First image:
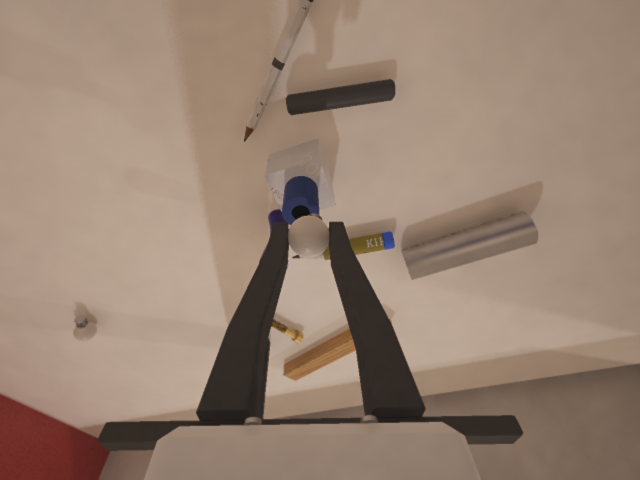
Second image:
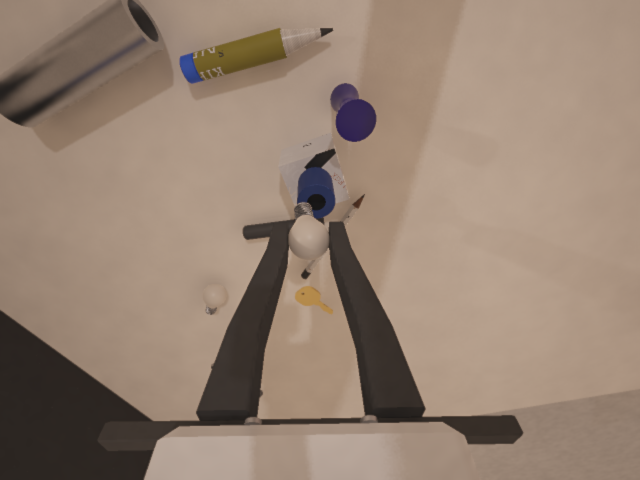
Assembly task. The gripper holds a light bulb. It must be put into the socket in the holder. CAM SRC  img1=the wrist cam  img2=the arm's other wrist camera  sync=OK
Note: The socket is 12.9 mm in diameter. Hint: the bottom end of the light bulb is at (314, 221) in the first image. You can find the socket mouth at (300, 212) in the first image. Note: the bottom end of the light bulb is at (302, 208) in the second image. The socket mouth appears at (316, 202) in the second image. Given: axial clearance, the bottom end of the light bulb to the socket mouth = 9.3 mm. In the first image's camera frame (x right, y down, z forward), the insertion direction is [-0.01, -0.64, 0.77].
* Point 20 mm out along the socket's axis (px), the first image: (300, 230)
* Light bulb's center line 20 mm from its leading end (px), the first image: (310, 232)
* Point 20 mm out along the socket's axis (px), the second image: (317, 217)
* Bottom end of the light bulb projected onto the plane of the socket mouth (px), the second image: (302, 201)
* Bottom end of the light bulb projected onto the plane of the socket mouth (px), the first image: (314, 213)

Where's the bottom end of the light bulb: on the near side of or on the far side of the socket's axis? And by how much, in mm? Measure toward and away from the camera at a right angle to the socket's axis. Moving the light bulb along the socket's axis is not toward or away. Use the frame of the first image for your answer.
Far side, 1 mm

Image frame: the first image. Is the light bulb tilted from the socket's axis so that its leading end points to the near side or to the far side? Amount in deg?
Far side, 16°

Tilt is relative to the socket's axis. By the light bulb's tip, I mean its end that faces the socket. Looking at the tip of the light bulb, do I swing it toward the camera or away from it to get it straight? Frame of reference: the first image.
Toward

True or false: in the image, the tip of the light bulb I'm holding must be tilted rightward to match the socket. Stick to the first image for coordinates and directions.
False

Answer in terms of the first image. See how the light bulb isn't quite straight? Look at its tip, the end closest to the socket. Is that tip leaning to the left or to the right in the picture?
Right

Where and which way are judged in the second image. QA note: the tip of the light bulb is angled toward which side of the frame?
Left

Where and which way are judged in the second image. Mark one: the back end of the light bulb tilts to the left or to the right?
right
